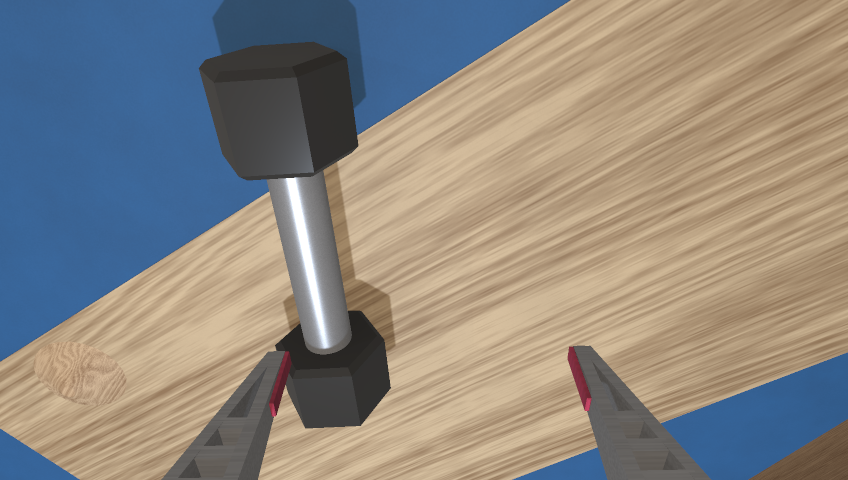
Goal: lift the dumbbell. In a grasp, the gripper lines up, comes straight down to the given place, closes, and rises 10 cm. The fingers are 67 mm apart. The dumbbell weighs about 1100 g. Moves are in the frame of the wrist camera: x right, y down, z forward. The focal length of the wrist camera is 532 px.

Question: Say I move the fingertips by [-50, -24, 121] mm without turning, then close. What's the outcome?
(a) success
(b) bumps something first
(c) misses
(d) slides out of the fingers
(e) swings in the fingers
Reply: a
